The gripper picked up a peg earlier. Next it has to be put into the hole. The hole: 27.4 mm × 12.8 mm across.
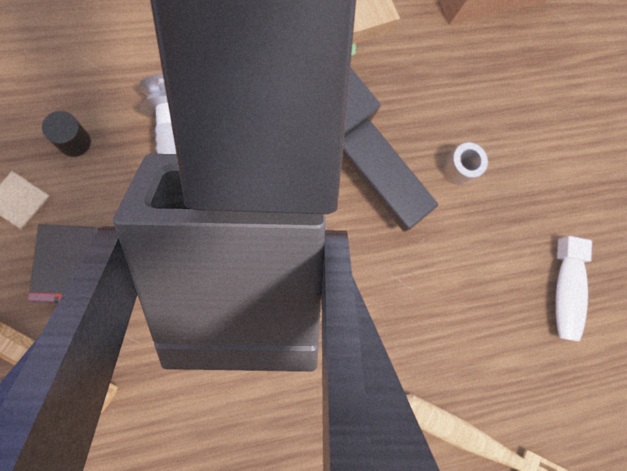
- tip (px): (263, 196)
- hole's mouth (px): (227, 186)
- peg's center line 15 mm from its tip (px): (261, 120)
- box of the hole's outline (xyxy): [146, 166, 299, 208]
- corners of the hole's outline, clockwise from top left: (163, 166), (299, 169), (297, 208), (146, 205)
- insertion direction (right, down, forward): [-0.03, 0.75, 0.66]
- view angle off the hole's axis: 55 deg
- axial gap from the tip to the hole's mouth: 2.3 mm
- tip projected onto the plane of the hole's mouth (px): (264, 206)
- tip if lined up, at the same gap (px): (226, 176)
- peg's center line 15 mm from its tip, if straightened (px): (259, 120)
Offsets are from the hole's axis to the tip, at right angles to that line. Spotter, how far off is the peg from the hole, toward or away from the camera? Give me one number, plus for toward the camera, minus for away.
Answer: +7.3 mm
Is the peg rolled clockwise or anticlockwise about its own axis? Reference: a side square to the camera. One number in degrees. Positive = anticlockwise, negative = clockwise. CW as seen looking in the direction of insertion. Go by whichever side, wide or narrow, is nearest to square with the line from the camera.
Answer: -6
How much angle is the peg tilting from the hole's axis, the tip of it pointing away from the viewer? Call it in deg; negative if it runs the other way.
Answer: -1
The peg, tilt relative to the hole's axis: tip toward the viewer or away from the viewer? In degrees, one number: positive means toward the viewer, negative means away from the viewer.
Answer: 1
